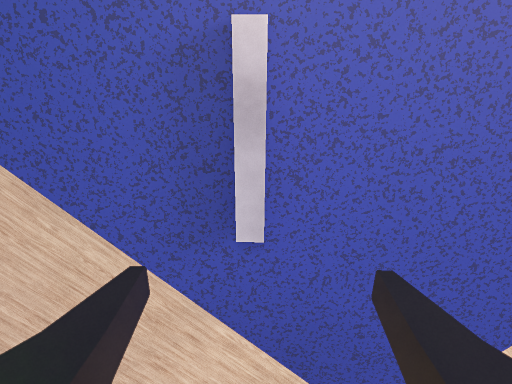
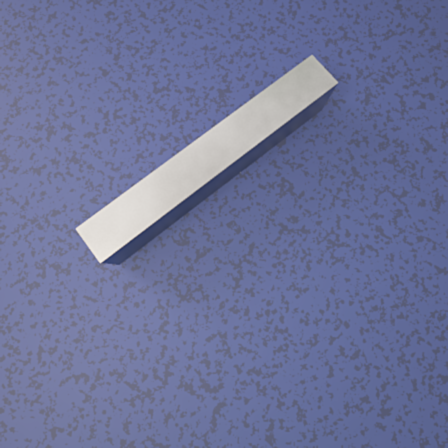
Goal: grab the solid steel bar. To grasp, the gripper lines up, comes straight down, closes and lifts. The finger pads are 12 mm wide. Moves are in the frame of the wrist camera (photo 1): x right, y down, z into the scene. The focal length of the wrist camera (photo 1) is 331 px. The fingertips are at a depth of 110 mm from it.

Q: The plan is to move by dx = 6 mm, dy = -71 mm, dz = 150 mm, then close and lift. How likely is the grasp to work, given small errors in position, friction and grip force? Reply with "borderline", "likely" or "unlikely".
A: likely

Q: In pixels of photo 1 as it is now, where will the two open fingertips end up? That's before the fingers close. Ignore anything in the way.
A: (217, 139) and (312, 140)

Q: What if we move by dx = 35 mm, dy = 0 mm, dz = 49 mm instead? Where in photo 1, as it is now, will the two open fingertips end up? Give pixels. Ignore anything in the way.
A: (254, 252) and (411, 255)
